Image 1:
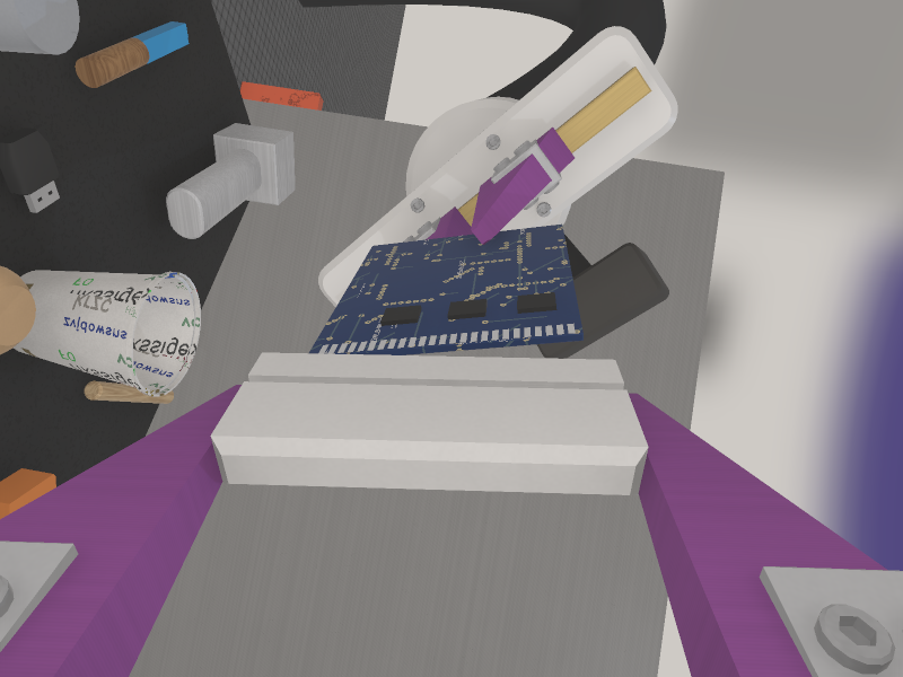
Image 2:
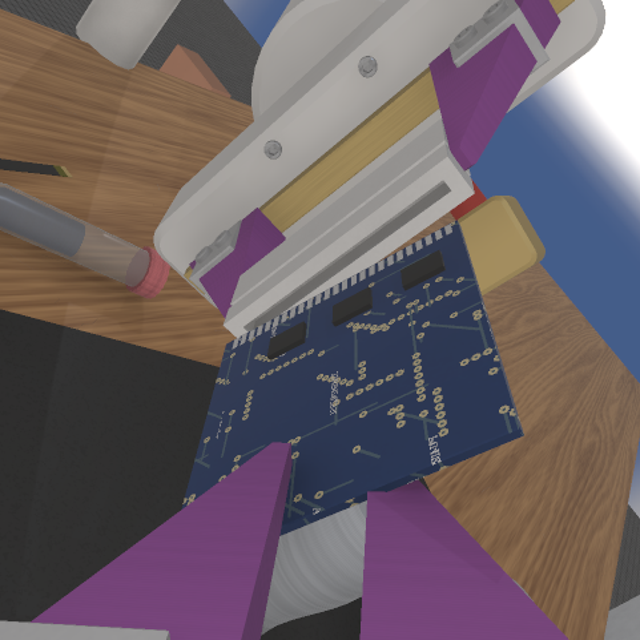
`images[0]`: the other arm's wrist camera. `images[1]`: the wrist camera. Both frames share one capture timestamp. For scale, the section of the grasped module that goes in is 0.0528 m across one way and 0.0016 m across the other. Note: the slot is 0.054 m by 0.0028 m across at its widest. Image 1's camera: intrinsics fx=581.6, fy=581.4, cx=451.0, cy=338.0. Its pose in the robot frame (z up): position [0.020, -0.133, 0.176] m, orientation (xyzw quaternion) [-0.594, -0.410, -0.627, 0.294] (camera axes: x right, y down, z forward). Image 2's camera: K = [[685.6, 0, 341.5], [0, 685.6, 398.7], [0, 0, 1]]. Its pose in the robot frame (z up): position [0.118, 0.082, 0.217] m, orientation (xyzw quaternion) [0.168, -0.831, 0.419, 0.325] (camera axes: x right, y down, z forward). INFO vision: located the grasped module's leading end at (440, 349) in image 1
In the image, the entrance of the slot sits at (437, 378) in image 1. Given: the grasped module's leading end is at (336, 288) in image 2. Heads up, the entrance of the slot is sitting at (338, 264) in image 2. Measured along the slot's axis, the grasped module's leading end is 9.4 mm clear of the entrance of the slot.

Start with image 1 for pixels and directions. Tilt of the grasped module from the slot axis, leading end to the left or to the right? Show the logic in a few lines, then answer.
Leading end at (440, 349)
50 mm back along its center line: (462, 250)
If it were straight, that would be at (451, 250)
The difference has a component of 11.0 px to the right
At about 3.82 px/mm, that's 11.0 / 3.82 = 2.9 mm
Its rear end leans asin(2.9 / 50) = 3° that way, so its leading end points to the left
So: Left
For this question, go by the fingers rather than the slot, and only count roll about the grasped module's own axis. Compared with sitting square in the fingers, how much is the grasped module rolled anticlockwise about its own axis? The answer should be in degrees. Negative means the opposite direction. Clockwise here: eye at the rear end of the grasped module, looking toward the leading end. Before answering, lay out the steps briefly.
Across its leading end, its midline runs from (310, 359) to (579, 337)
Square in the fingers, that would run from (345, 413) to (553, 271)
So it's rolled about 31° anticlockwise
So: 31
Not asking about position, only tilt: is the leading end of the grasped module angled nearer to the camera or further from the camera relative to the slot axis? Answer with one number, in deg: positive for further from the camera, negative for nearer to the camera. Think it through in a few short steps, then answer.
Leading end at (440, 349)
50 mm back along its center line: (462, 250)
If it were straight, that would be at (451, 250)
The difference has a component of 1.4 px nearer to the camera
At about 3.59 px/mm, that's 1.4 / 3.59 = 0.4 mm
Its rear end leans asin(0.4 / 50) = 0° that way
So: 0
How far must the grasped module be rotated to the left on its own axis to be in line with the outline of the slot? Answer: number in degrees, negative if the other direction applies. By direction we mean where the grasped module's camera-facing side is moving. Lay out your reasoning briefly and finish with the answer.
Across its leading end, its midline runs from (310, 359) to (579, 337)
Matched to the slot, that would run from (306, 342) to (579, 356)
So it's rolled about 9° to the left
So: -9
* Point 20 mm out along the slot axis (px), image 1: (443, 323)
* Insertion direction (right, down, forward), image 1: [-0.04, 0.50, -0.86]
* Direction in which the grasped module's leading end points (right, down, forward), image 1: [-0.10, 0.50, -0.86]
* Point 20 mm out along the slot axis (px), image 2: (332, 317)
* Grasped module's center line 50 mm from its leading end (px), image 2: (329, 461)
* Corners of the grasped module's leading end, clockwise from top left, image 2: (228, 342), (453, 220), (457, 228), (233, 347)
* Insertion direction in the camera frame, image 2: [0.06, -0.64, 0.77]
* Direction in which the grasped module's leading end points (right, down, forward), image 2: [0.01, -0.61, 0.79]
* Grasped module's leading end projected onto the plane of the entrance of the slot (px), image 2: (339, 265)
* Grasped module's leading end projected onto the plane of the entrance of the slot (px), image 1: (437, 377)
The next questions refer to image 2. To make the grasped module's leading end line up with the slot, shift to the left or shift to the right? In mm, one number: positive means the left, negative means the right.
0.1
